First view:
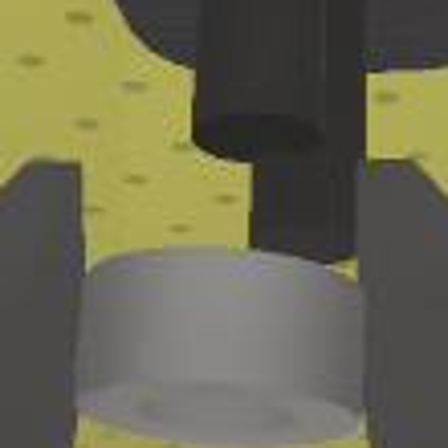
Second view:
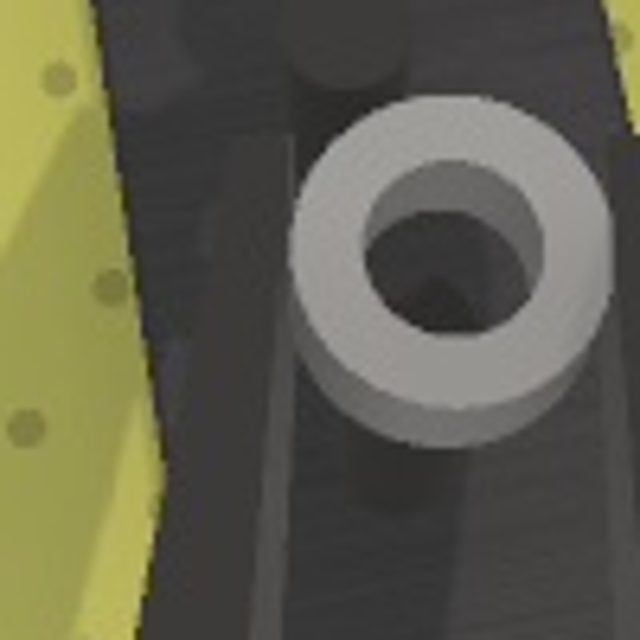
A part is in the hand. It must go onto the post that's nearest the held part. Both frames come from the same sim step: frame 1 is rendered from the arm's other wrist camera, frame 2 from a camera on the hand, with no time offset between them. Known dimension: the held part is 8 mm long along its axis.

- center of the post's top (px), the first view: (257, 139)
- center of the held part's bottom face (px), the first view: (225, 287)
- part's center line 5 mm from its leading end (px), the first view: (220, 366)
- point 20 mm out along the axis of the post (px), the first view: (248, 447)
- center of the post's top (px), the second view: (407, 339)
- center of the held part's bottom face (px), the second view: (442, 294)
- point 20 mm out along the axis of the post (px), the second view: (418, 245)
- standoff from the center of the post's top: 10 mm
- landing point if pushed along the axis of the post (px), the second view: (436, 338)
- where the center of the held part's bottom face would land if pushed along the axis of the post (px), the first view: (230, 138)
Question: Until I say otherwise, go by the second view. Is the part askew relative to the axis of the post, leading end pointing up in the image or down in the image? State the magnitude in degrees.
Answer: 3 deg down
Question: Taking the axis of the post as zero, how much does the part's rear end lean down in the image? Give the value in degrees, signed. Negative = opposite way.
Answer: -3
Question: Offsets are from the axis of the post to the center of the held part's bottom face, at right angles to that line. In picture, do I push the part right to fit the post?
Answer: No
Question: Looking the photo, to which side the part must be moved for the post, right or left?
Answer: Left
